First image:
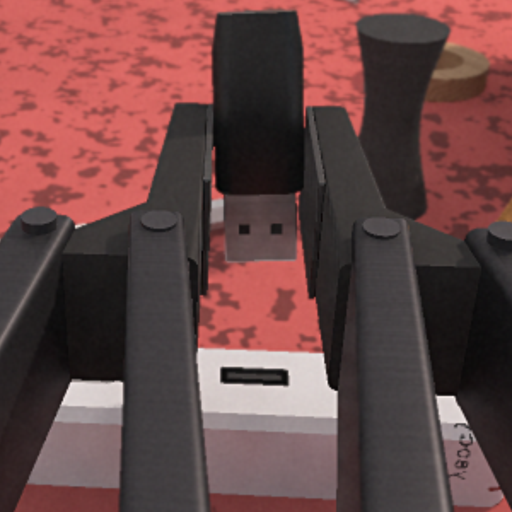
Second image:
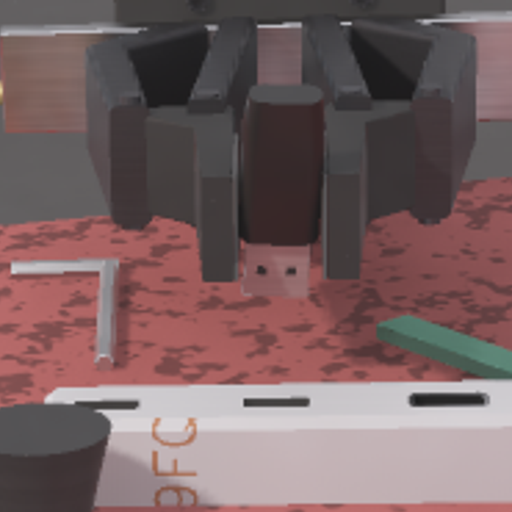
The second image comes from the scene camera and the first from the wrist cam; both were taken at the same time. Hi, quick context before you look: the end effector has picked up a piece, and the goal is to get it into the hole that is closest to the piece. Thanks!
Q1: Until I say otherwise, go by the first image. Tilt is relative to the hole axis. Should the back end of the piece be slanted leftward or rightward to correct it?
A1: It should be slanted rightward.
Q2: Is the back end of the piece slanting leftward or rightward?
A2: It slants leftward.
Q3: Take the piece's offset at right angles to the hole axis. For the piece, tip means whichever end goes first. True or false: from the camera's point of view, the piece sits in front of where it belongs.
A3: False
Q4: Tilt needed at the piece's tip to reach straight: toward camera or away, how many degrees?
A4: Away, 14°
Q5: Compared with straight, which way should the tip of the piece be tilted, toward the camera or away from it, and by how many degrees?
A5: Away from the camera, 14°
